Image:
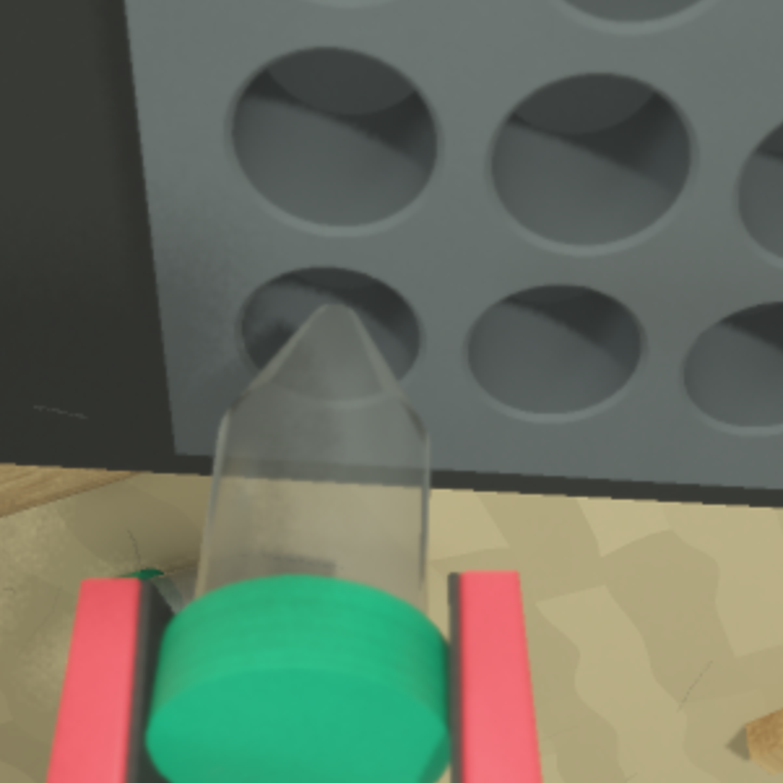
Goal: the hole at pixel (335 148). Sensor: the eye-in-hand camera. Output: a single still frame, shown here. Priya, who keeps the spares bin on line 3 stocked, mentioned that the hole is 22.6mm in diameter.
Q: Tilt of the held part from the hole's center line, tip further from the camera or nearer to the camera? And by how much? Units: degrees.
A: 0°

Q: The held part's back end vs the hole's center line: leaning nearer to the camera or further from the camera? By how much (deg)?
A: 0°

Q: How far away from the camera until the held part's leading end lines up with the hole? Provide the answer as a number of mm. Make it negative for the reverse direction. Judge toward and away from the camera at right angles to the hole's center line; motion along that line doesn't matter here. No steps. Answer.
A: -11.9

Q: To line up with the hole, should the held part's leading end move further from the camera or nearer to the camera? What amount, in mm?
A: 11.9 mm nearer
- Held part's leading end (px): (335, 322)
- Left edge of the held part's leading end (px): (311, 319)
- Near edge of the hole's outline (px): (342, 55)
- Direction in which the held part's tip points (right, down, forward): [-0.03, -0.78, 0.63]
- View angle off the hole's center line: 35°
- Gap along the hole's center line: 15.0 mm
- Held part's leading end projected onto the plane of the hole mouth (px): (342, 236)
